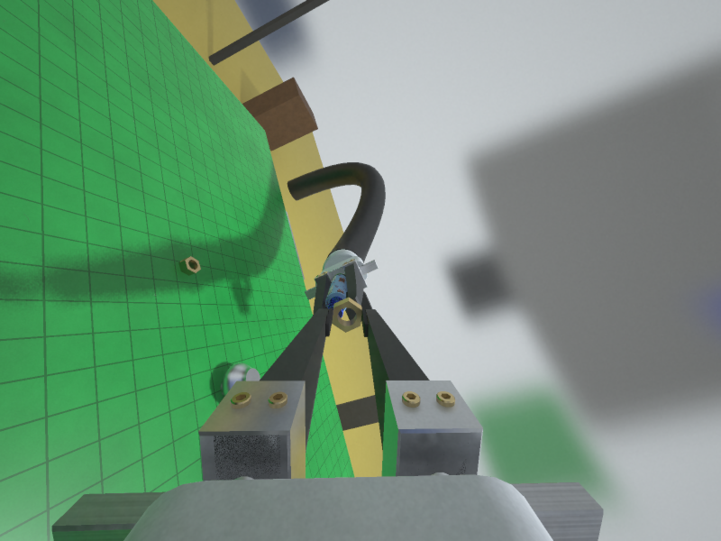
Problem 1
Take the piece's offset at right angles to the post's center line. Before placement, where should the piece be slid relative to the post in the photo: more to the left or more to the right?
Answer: It should be slid more to the left.
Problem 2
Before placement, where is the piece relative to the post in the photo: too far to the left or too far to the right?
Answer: It's too far to the right.
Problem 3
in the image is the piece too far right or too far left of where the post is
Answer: too far right
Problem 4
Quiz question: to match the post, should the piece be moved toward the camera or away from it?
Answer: Away from it
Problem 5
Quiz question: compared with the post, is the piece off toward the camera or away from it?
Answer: Toward it
